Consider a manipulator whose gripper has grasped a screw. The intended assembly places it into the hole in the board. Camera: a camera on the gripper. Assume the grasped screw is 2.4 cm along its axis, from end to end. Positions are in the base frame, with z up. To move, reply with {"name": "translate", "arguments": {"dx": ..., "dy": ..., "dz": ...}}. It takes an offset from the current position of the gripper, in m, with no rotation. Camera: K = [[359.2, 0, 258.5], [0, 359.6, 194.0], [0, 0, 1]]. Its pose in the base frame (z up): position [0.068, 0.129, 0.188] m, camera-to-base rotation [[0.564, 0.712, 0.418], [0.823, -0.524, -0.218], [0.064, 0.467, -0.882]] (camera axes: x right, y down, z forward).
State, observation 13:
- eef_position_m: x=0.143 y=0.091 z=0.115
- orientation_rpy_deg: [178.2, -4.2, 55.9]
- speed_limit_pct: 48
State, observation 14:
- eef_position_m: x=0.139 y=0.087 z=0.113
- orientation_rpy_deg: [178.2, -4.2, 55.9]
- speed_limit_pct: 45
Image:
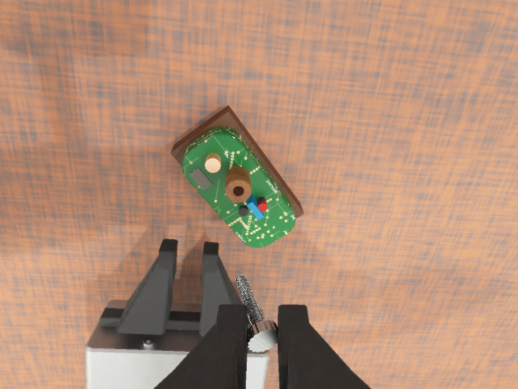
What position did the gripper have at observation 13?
x=0.143 y=0.091 z=0.115

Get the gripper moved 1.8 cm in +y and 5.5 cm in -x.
{"name": "translate", "arguments": {"dx": -0.055, "dy": 0.018, "dz": 0.000}}

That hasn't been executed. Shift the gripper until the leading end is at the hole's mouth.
{"name": "translate", "arguments": {"dx": -0.002, "dy": 0.002, "dz": -0.056}}
